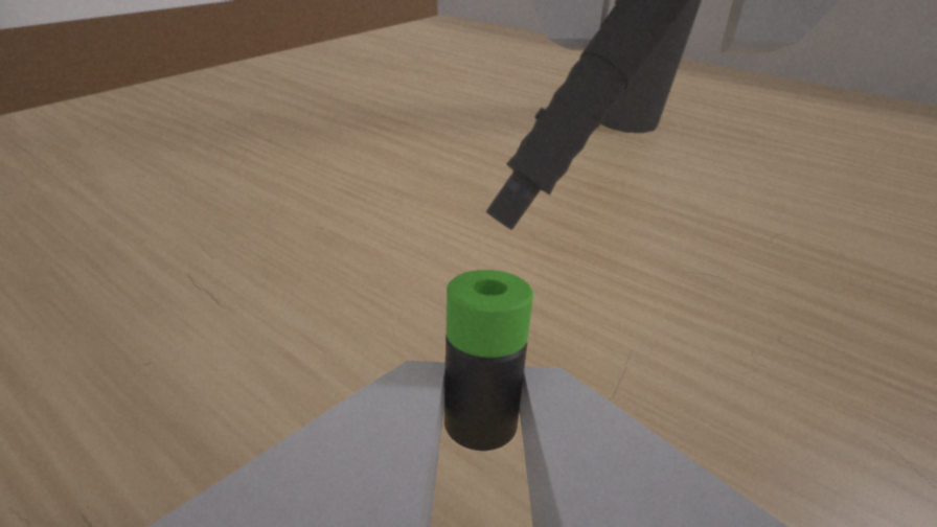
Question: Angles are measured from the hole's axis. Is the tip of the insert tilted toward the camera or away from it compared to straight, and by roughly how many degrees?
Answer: Toward the camera, 15°
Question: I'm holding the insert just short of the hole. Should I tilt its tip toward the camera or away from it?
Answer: Away from the camera.
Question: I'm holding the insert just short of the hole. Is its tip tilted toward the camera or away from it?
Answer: Toward the camera.
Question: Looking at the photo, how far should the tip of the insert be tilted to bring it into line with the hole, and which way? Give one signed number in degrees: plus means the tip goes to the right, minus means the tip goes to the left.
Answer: 31°
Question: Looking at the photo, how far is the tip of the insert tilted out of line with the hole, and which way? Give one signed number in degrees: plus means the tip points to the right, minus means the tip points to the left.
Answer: -31°
